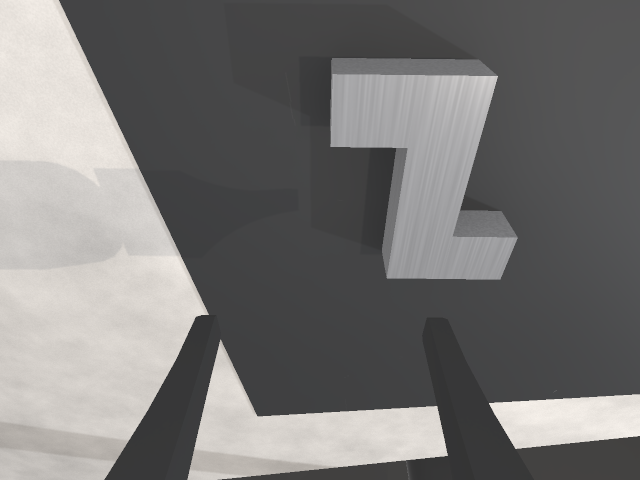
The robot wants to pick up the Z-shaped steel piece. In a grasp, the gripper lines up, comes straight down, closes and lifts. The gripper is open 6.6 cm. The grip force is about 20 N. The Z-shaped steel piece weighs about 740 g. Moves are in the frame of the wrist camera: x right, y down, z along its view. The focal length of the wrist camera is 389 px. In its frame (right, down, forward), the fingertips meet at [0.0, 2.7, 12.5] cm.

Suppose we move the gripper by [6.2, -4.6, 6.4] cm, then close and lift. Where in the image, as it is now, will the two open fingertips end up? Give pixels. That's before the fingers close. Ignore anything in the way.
[381, 200] and [517, 201]

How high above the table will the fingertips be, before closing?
0.4 cm

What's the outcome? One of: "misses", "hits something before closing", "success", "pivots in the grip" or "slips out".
success

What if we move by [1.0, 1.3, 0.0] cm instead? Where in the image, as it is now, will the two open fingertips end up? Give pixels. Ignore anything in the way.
[251, 364] and [457, 366]

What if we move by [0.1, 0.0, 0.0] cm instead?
[223, 324] and [428, 326]

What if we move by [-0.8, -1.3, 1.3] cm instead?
[204, 280] and [390, 281]

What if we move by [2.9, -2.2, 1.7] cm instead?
[309, 254] and [490, 256]
